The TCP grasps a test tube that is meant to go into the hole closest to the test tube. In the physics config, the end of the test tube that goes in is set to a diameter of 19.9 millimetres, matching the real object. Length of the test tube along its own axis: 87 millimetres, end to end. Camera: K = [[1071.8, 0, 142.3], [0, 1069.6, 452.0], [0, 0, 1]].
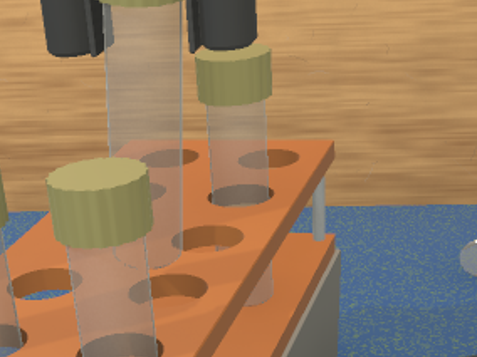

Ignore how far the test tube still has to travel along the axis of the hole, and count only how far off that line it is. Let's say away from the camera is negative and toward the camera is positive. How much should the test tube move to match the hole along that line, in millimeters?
+4.0 mm
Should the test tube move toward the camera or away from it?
toward
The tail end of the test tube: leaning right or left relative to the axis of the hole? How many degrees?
Right, 4 degrees
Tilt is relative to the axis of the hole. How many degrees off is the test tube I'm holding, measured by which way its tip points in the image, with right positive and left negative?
-4°
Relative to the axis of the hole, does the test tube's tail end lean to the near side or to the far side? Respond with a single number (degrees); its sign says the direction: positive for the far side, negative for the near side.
-7
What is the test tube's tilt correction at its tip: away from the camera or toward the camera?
The tip needs 7° toward the camera.
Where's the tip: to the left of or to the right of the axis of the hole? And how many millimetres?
Left, 4.8 mm
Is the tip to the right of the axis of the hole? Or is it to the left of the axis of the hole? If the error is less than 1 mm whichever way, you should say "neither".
Left
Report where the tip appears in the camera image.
(147, 254)
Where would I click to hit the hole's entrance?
(168, 290)
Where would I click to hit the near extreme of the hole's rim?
(170, 306)
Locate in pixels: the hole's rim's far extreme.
(166, 274)
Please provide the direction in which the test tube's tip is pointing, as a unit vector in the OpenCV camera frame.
[0.02, 0.77, 0.63]
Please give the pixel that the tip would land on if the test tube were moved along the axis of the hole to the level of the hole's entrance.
(151, 286)
